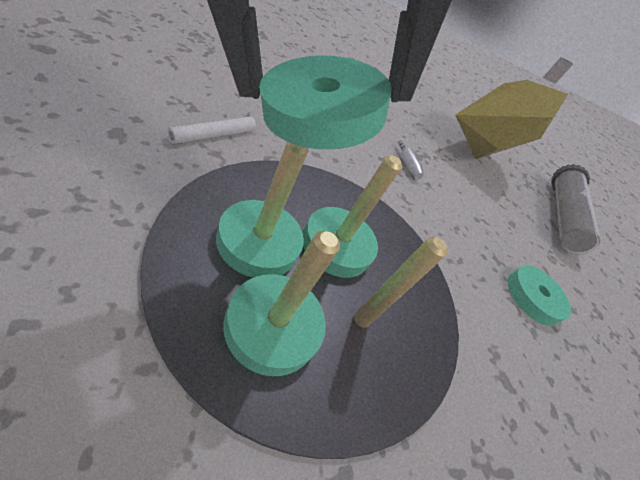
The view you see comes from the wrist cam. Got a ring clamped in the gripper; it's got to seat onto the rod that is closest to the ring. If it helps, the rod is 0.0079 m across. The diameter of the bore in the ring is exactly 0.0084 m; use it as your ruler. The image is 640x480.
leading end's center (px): (324, 112)
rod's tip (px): (298, 143)
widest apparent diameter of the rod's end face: 15 px
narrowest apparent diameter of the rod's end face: 8 px
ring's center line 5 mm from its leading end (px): (325, 96)
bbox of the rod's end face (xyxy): [291, 138, 306, 148]
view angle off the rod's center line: 57°
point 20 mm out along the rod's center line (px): (321, 89)
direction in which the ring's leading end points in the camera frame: [-0.02, 0.63, 0.78]
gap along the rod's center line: 15 mm
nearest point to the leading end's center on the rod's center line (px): (314, 104)
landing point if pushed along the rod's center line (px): (308, 150)

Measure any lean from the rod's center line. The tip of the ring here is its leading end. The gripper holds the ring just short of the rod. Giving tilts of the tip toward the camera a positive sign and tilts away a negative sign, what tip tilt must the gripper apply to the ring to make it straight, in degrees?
+6°

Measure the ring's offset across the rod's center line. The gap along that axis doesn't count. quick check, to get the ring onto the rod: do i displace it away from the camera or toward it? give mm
away from the camera, 2 mm

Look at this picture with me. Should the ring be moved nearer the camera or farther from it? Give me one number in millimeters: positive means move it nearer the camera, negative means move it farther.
-2 mm

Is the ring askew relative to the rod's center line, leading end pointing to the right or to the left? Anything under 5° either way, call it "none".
right

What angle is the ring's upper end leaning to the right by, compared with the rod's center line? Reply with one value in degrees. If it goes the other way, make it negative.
-20
